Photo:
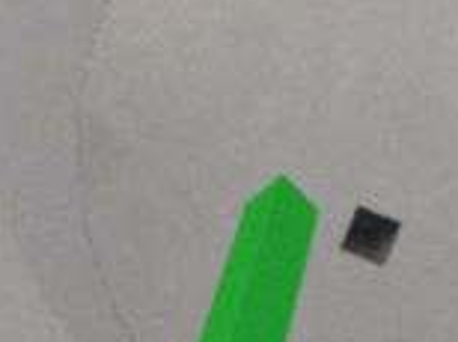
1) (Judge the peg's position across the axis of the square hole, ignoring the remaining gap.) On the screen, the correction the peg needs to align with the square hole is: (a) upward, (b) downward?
(b) downward
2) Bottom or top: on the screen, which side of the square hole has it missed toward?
top
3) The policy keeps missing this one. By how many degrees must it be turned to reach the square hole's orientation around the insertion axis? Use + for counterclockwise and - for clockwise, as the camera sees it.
25.2°
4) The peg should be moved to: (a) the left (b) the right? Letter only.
b
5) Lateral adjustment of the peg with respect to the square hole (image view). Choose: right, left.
Right
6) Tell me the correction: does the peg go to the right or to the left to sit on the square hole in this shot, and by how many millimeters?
To the right, 14 millimeters
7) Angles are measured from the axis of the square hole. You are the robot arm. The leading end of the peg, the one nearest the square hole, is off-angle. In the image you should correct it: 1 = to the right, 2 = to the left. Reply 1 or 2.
2
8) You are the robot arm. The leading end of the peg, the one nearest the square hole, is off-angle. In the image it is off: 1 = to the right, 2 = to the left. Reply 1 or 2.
1
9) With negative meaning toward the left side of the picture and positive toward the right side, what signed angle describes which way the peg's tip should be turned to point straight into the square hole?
-7.4°
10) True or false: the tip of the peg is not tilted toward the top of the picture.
False
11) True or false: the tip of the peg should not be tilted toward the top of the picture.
True
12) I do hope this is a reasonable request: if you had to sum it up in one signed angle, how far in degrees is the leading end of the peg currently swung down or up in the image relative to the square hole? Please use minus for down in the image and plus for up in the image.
+19.7°
